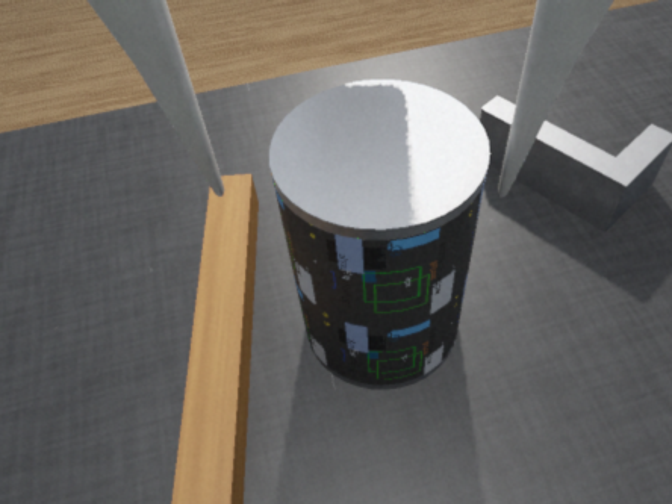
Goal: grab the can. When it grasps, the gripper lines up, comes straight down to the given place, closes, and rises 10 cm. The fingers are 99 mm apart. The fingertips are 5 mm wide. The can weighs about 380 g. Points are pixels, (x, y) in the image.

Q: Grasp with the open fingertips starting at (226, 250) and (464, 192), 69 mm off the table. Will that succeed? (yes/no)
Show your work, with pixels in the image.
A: Way in: clear.
The fingers overlap it by 41 mm from their tips.
Width at the pads: 72 mm
Once gripped, the pads press on it about 10° from head-on.
Weight: about 380 g
Center of mass: (380, 249), 8 mm horizontally from the middle of where it's gripped
The pads can hold that.
Answer: yes
